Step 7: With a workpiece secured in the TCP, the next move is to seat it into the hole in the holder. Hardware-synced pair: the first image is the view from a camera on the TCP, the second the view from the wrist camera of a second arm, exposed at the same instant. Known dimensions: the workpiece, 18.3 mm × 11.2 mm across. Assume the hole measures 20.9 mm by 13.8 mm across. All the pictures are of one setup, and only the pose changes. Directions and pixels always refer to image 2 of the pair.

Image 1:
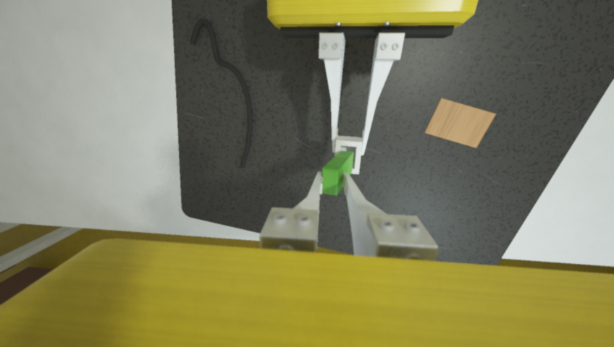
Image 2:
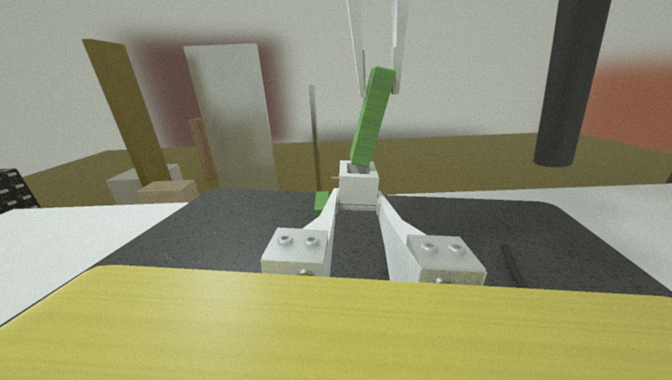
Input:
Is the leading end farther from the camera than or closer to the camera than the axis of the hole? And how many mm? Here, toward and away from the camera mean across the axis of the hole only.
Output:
2 mm farther
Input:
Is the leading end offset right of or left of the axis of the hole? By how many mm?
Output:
0 mm
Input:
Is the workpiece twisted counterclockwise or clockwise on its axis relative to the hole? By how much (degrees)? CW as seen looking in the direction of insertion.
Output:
1 degree counterclockwise
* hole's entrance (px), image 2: (358, 168)
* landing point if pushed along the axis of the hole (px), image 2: (358, 166)
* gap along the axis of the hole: 3 mm

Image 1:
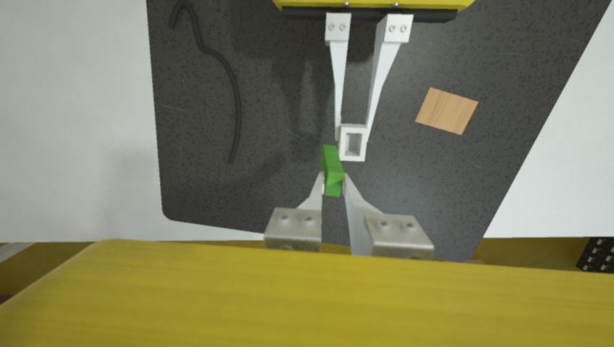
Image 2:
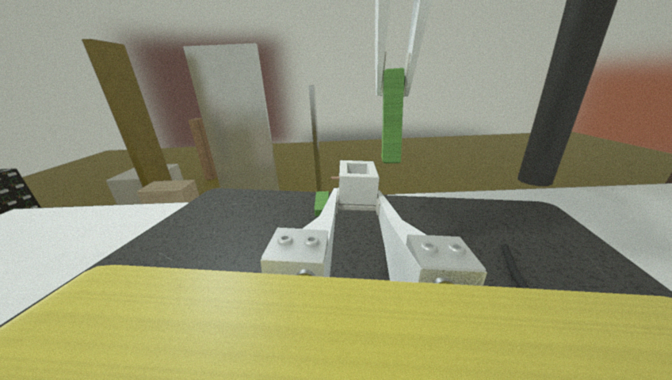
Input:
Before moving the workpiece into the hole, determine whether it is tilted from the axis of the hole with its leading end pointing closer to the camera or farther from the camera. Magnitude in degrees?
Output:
6 degrees closer
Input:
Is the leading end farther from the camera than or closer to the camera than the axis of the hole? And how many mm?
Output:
12 mm farther
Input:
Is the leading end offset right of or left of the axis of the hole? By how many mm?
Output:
21 mm right
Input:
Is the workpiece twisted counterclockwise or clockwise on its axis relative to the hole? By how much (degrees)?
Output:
6 degrees clockwise
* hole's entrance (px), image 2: (358, 168)
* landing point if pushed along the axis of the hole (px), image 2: (390, 164)
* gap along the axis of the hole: 3 mm

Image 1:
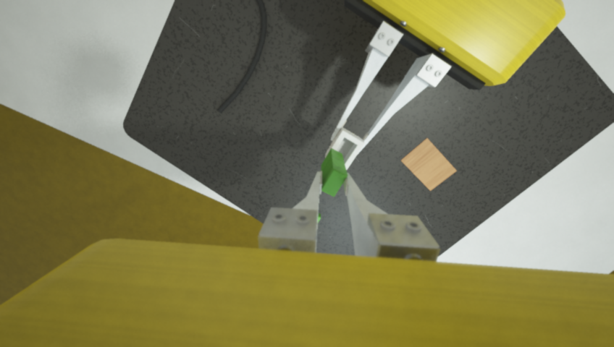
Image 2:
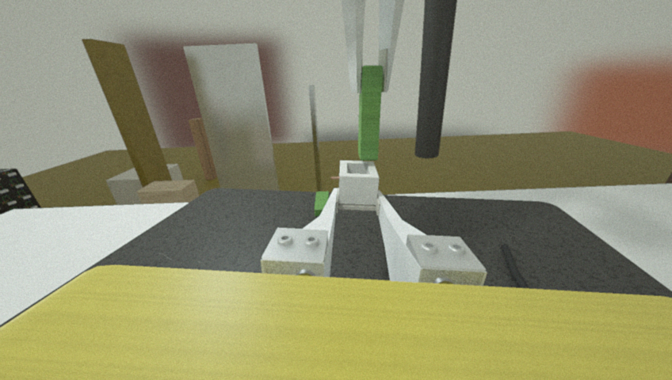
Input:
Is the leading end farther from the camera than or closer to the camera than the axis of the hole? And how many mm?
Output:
12 mm farther
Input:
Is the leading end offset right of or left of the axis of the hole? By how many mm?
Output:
6 mm right
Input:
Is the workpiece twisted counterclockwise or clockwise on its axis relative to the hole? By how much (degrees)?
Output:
2 degrees counterclockwise
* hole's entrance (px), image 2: (358, 168)
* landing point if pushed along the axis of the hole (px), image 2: (366, 162)
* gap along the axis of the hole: 4 mm
